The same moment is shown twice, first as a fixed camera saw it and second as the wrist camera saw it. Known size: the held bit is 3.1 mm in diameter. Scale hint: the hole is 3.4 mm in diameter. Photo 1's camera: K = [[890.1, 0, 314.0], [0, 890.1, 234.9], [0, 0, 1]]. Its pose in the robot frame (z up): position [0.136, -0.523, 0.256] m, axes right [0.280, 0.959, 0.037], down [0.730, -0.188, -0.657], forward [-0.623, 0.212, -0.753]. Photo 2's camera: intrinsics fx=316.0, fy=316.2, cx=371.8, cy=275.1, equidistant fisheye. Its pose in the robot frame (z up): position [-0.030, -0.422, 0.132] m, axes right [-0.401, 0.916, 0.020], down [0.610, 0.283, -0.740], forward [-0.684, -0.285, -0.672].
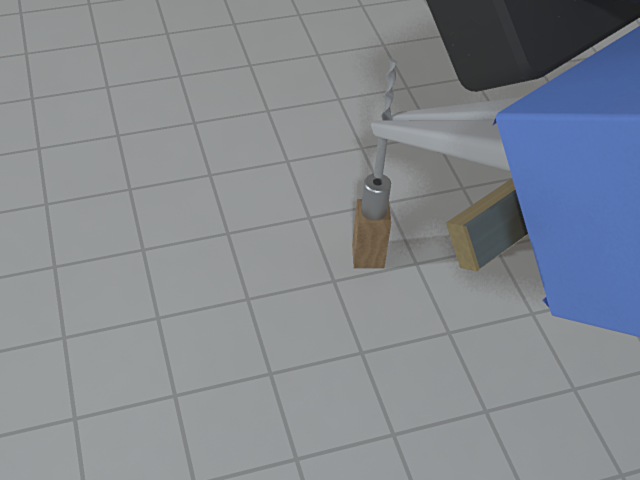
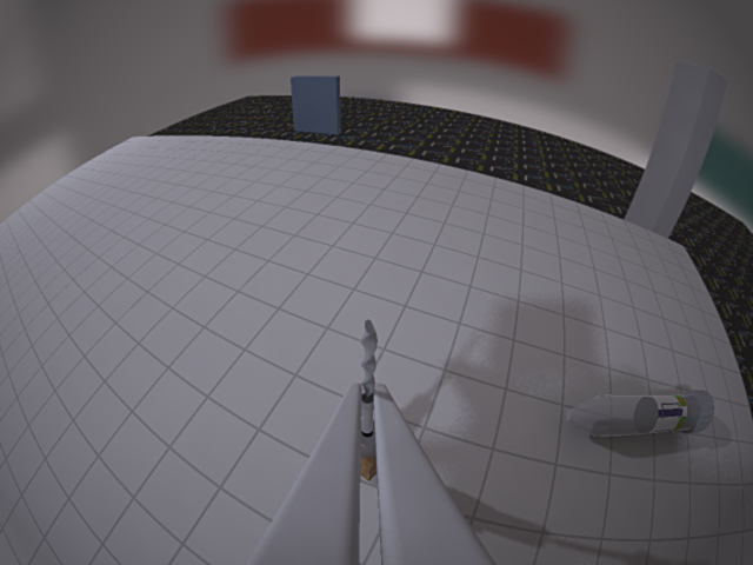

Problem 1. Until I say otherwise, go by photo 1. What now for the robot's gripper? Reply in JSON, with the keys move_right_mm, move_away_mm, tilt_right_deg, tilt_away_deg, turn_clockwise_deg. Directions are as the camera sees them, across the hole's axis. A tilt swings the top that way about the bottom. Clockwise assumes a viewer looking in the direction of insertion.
{"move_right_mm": 0.1, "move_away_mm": 0.1, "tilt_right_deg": 0, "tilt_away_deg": 0, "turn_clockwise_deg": 0}
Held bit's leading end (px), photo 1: (378, 175)
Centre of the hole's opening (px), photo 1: (377, 181)
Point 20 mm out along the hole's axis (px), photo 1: (383, 138)
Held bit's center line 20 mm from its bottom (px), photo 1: (383, 131)
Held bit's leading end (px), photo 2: (367, 428)
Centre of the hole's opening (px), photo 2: (367, 432)
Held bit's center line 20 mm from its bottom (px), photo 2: (367, 400)
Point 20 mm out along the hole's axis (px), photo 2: (368, 405)
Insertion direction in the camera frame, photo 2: [-0.02, 0.74, 0.67]
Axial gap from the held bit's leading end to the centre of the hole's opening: 3.2 mm
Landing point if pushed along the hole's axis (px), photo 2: (367, 432)
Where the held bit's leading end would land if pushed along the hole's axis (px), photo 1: (377, 182)
